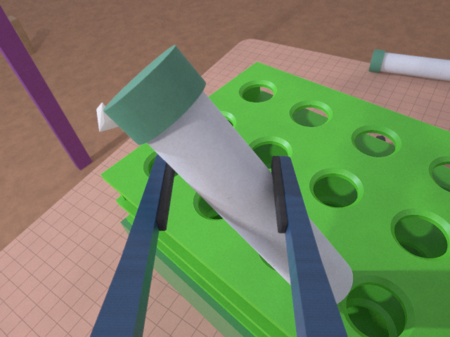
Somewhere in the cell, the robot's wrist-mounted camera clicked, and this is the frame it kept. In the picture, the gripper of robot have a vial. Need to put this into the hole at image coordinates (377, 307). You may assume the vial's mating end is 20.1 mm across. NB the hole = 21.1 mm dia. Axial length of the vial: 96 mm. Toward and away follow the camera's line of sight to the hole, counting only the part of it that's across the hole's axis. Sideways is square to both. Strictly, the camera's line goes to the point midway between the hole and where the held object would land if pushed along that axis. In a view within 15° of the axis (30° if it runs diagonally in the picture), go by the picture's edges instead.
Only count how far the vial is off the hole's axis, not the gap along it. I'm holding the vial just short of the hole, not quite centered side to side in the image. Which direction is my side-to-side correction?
Rightward.

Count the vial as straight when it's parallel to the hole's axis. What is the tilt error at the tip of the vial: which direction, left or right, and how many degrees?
Right, 34.1°

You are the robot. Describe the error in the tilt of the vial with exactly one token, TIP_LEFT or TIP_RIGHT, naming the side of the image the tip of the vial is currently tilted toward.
TIP_RIGHT
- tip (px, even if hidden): (327, 282)
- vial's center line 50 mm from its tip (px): (247, 195)
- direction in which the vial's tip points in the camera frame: [0.61, 0.67, 0.41]
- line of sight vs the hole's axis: 25.0°
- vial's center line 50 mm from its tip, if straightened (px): (350, 202)
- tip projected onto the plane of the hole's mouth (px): (325, 291)
